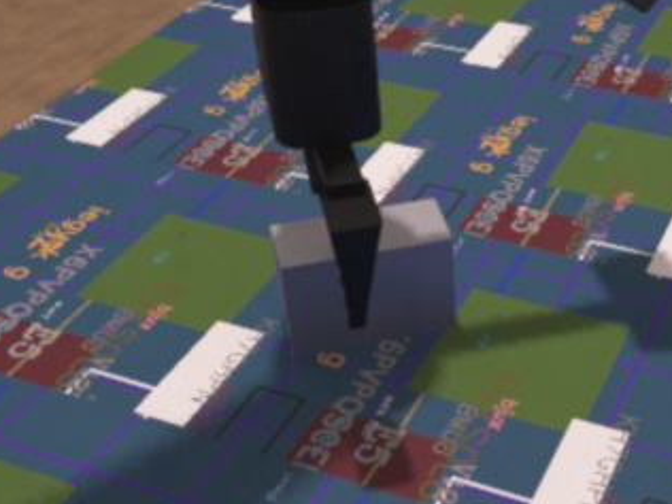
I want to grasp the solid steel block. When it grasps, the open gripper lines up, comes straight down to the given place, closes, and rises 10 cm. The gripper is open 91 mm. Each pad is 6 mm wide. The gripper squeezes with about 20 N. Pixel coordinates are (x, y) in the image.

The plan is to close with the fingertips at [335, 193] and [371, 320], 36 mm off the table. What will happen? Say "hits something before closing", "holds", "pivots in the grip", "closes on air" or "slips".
holds
